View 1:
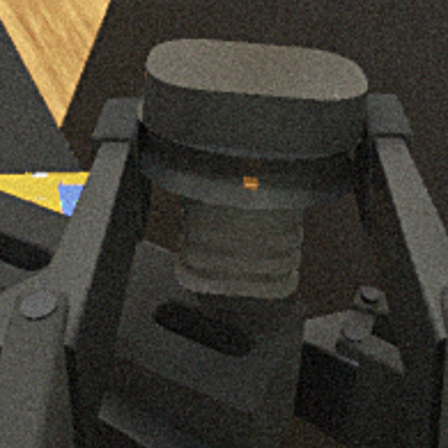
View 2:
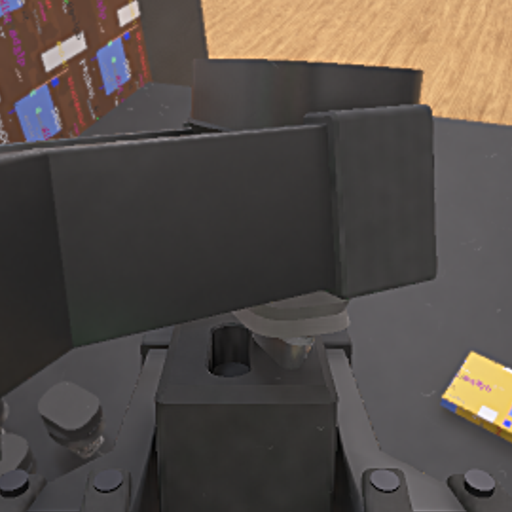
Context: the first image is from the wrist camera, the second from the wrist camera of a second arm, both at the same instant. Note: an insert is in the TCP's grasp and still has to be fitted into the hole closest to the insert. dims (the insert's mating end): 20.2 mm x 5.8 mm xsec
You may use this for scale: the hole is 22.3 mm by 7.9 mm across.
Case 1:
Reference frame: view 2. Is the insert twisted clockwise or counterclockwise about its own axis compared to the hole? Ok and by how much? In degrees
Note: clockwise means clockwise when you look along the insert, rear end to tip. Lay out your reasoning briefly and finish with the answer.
Across its tip, its midline runs from (267, 353) to (286, 350)
Matched to the hole, that would run from (265, 350) to (287, 352)
So it's rolled about 24° counterclockwise
Answer: 24 deg counterclockwise
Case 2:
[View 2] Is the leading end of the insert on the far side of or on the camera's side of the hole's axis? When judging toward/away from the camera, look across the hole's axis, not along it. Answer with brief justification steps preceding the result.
View 2: tip at (276, 351), hole at (230, 347)
View 1: tip at (232, 302), hole at (203, 327)
Let g be the gap along the axis, d the offset away from view 2's camera, and s the offset to the right in view 2
s ≈ 9.1 mm
In view 2 it looks -0.9 mm out along the axis: 0.9 g + 0.44 d - 0.02 s = -0.9
In view 1 it looks 5.8 mm across the axis (right is positive): -0.91 d + 0.42 s = 5.8
Solving: g = 0.3 mm, d = -2.2 mm
Answer: Camera's side
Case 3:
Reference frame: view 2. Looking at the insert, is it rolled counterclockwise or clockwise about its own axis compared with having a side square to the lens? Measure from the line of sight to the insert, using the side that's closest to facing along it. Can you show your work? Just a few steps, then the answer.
Across its tip, its midline runs from (267, 353) to (286, 350)
Square to the camera, that would run from (265, 350) to (287, 352)
So it's rolled about 29° counterclockwise
Answer: Counterclockwise
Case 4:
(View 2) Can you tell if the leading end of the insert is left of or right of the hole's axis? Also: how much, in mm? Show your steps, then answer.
Tip at (276, 351), hole at (230, 347)
Gap along the axis ≈ 0.3 mm
Pushed straight in, it lands at (276, 352)
Its miss has a component of 46.6 px right
Scale that way ≈ 5.13 px/mm
Offset = 46.6 / 5.13 = 9.1 mm
Answer: 9.1 mm right
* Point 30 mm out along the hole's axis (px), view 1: (214, 199)
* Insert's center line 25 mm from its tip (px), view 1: (243, 197)
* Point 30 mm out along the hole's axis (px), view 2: (229, 198)
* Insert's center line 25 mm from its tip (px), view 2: (286, 226)
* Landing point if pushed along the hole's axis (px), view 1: (232, 303)
